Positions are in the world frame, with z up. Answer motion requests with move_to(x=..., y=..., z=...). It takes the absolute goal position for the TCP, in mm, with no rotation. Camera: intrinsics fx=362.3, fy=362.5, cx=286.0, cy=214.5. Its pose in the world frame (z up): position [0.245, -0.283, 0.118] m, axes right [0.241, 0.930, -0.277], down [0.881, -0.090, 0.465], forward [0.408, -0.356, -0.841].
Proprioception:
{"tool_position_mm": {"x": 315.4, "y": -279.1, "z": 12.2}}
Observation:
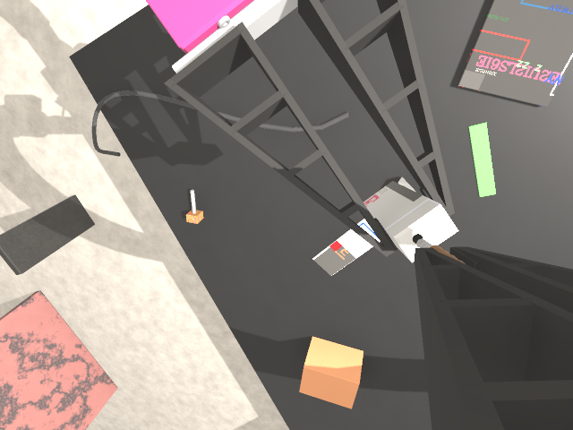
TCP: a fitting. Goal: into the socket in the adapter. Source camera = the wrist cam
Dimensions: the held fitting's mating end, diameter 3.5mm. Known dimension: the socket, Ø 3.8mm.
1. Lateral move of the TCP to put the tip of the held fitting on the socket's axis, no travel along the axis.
move_to(x=314.1, y=-279.6, z=12.1)
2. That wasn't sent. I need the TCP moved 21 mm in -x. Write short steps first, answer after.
Now at {"x": 315.4, "y": -279.1, "z": 12.2}
Move by {"x": -21.0, "y": 0.0, "z": 0.0}
x: 315.4 - 21.0 = 294.4
y: -279.1 + 0.0 = -279.1
z: 12.2 + 0.0 = 12.2
So: move_to(x=294.4, y=-279.1, z=12.2)
